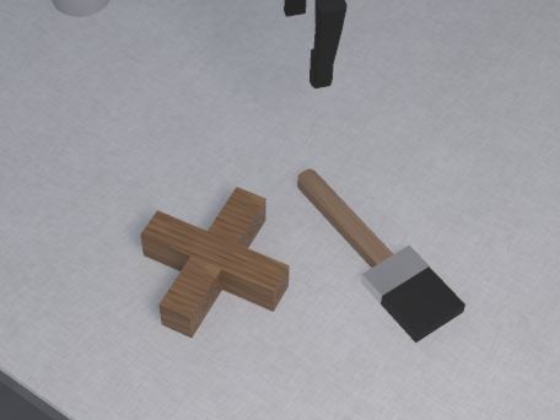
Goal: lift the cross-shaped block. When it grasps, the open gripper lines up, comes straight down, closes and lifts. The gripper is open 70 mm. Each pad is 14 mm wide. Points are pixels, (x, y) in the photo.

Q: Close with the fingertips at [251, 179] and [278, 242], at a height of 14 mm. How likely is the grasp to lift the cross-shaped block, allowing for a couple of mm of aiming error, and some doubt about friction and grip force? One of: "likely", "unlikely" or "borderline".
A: unlikely
